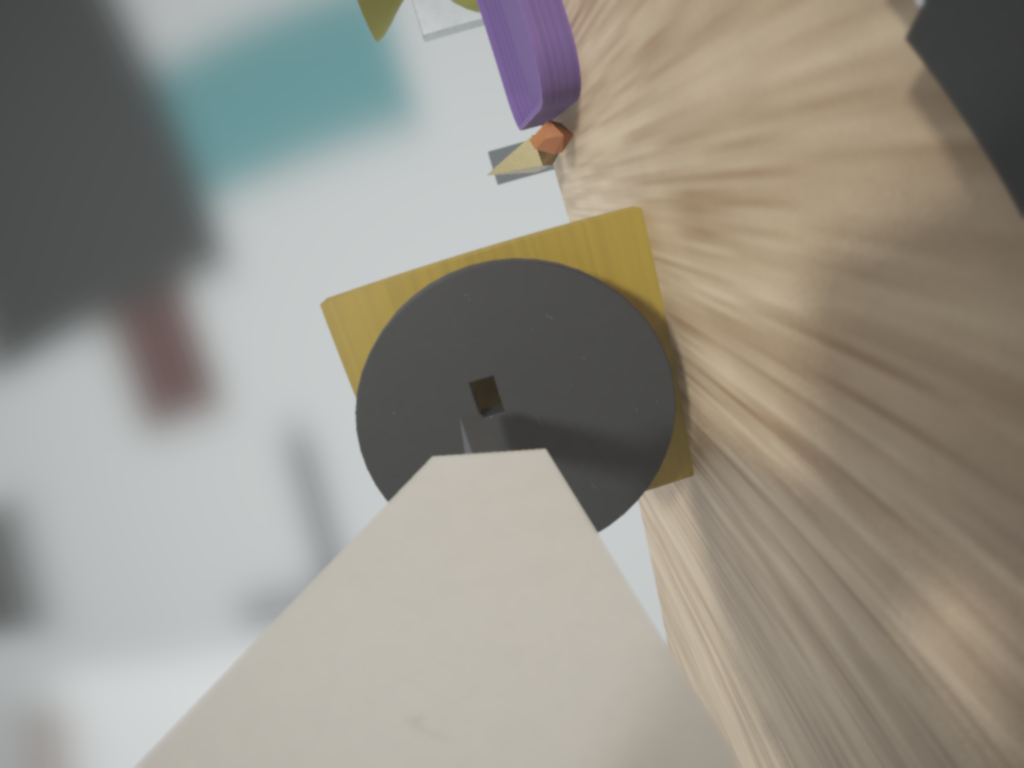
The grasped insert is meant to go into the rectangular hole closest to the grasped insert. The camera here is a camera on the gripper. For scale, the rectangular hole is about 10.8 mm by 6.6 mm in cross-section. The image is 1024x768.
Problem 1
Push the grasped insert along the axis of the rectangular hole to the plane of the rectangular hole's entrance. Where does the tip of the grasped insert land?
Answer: (472, 412)
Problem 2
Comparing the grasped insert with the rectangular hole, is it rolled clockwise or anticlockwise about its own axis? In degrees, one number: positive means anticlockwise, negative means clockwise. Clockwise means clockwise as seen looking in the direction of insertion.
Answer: -11
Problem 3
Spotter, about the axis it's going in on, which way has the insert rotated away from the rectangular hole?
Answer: Clockwise
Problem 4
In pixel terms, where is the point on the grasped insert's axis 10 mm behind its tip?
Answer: (477, 445)
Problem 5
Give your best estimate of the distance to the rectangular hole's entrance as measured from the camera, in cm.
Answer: 15.6 cm
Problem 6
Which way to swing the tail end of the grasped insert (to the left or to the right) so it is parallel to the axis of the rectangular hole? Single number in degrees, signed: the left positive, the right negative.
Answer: +6
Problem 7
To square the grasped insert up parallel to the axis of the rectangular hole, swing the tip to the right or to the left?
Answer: right
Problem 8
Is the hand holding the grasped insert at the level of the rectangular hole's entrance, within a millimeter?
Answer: no
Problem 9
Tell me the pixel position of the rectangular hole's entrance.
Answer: (487, 397)
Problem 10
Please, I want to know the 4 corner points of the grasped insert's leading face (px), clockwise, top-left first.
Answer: (460, 417), (481, 414), (485, 450), (465, 453)
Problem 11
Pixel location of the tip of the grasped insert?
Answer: (473, 434)
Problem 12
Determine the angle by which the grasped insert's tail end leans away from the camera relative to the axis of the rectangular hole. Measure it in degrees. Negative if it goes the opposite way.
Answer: -10
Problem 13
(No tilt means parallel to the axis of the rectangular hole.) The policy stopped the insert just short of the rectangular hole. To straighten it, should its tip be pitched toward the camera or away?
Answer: Its tip should be pitched toward the camera.
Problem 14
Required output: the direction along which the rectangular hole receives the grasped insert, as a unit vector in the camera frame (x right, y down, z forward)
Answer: [-0.07, -0.35, 0.94]
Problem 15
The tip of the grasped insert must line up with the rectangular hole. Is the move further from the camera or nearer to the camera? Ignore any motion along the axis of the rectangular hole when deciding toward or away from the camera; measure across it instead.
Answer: nearer
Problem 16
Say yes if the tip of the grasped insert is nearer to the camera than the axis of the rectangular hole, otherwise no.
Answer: no
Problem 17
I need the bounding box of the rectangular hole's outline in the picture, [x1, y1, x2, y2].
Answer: [469, 375, 504, 418]
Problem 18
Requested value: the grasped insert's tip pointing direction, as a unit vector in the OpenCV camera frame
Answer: [-0.16, -0.18, 0.97]
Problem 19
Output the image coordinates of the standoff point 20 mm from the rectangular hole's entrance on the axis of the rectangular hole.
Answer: (490, 428)
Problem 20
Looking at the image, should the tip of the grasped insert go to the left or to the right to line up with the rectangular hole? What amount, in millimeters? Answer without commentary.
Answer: right, 4.2 mm
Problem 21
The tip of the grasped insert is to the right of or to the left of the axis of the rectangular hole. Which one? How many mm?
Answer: left, 4.2 mm
